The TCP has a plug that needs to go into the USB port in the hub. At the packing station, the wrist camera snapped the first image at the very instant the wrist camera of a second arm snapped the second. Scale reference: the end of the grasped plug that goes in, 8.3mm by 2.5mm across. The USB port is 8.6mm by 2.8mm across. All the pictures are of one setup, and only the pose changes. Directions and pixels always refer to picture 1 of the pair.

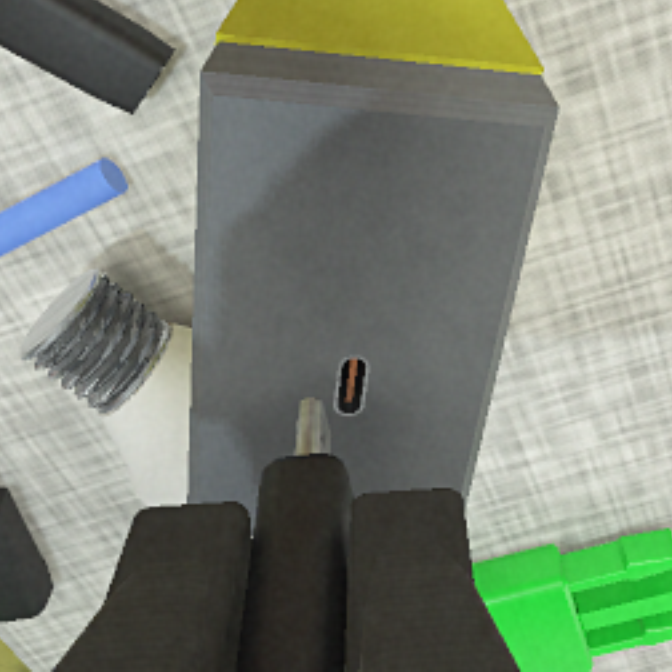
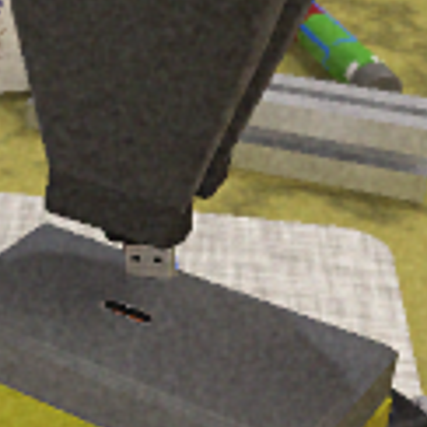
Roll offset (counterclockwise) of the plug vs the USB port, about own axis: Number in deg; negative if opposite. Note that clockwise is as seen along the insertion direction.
13.3
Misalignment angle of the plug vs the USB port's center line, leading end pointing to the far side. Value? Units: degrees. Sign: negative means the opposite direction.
-9.3
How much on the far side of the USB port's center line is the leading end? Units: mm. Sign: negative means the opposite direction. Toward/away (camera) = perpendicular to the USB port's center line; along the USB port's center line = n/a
-1.6
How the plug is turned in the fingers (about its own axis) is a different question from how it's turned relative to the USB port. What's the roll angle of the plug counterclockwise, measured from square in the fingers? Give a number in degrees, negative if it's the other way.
4.6

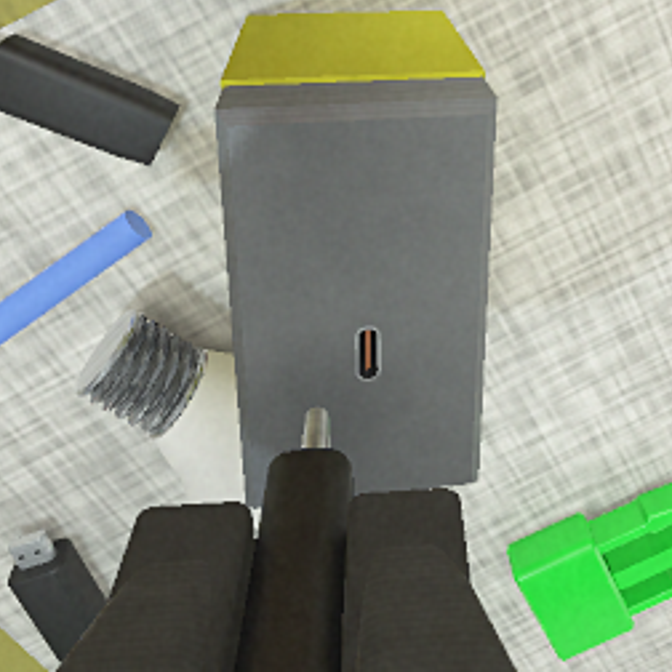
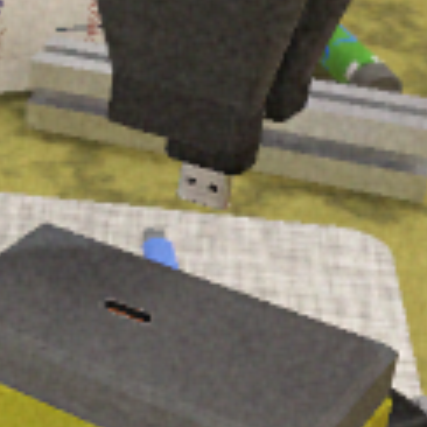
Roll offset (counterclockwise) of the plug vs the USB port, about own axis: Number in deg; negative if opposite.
1.8
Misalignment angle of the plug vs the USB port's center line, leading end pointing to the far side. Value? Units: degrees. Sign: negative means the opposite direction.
-0.1
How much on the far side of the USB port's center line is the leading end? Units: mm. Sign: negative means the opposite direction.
-7.2
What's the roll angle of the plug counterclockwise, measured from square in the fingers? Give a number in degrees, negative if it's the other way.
0.0
